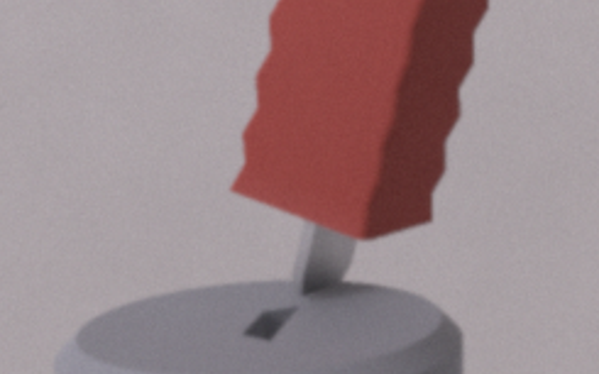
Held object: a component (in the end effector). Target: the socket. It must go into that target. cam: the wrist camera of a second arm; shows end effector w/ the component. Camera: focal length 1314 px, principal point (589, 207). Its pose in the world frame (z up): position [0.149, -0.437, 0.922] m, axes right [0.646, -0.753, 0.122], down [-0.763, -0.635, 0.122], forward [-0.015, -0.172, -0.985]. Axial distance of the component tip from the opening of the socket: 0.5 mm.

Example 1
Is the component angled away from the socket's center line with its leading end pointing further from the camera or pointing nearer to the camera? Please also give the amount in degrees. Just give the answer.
Further, 6°
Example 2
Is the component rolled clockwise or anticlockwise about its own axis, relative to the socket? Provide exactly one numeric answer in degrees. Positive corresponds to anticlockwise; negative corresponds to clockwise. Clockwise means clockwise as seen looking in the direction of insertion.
-19
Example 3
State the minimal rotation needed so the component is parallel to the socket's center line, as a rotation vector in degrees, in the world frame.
[-3, 2, 15]
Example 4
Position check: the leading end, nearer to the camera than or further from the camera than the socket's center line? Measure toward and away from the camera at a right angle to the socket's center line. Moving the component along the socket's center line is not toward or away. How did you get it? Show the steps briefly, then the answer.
Leading end at (315, 287), socket at (269, 322)
Gap along the axis ≈ 0.5 mm
Pushed straight in, it lands at (315, 293)
Its miss has a component of 27.0 px further from the camera
Scale that way ≈ 2.74 px/mm
Offset = 27.0 / 2.74 = 9.9 mm
Final answer: Further
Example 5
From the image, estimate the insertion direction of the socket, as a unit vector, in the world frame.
[-0.75, -0.66, -0.06]
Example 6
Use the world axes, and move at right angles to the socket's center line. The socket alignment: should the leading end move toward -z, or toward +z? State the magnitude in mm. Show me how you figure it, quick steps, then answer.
Move to the right ≈ -4.2 mm, along [0.66, -0.75, -0.11]
Move further from the camera ≈ -9.9 mm, along [-0.02, 0.12, -0.99]
z: -4.2 × -0.11 + -9.9 × -0.99 = 10.3 mm
Final answer: +z, 10.3 mm
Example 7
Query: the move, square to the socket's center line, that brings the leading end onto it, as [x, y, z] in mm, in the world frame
[-2.6, 2.0, 10.2]
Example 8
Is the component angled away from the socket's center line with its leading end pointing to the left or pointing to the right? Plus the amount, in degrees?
Left, 15°
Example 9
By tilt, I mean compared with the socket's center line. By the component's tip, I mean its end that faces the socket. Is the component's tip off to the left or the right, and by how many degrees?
The left, 15°
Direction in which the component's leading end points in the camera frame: [-0.27, 0.94, 0.21]
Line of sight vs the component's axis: 72°
